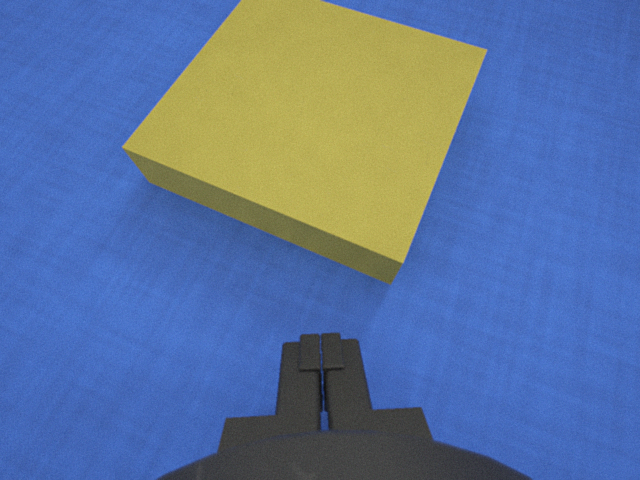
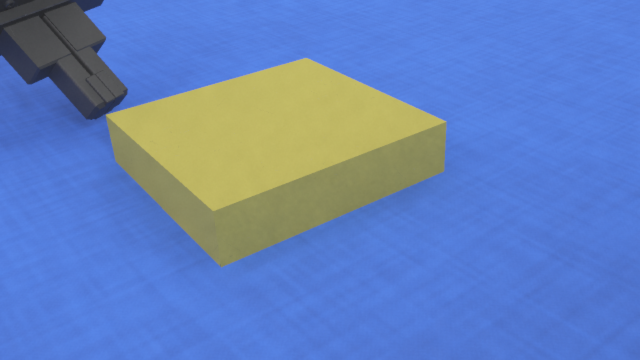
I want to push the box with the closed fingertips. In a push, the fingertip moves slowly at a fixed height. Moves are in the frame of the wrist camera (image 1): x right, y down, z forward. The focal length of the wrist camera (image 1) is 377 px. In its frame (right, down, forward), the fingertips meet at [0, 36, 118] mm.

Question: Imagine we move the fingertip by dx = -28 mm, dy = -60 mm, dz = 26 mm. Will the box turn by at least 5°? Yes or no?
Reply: Yes
